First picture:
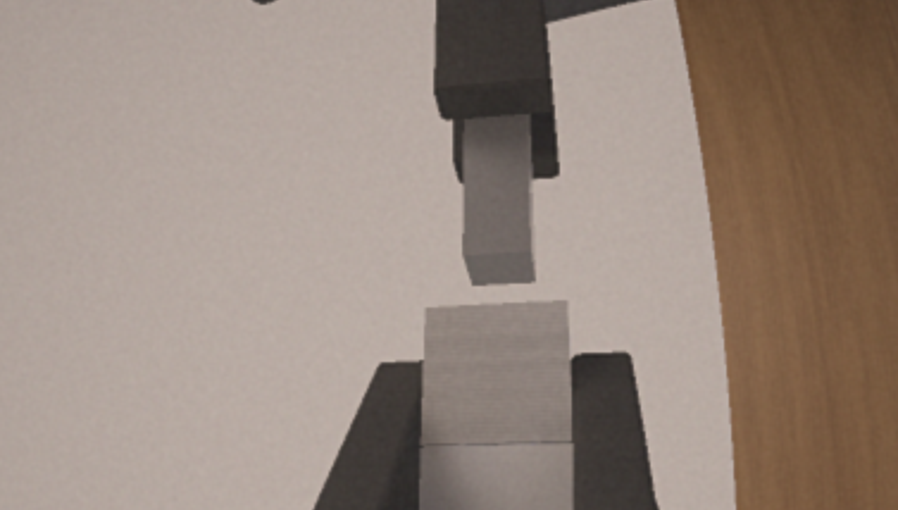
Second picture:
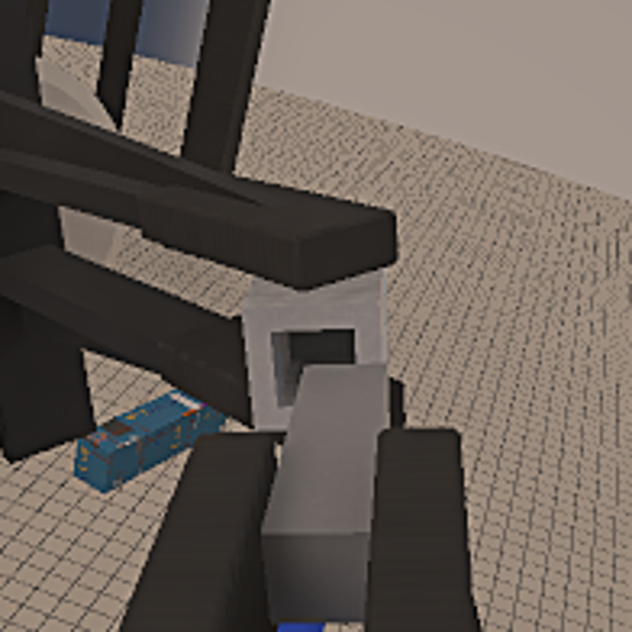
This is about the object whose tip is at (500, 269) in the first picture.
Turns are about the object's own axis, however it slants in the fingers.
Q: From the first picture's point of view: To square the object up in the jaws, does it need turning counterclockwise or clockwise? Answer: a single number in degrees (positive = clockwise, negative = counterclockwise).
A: 0
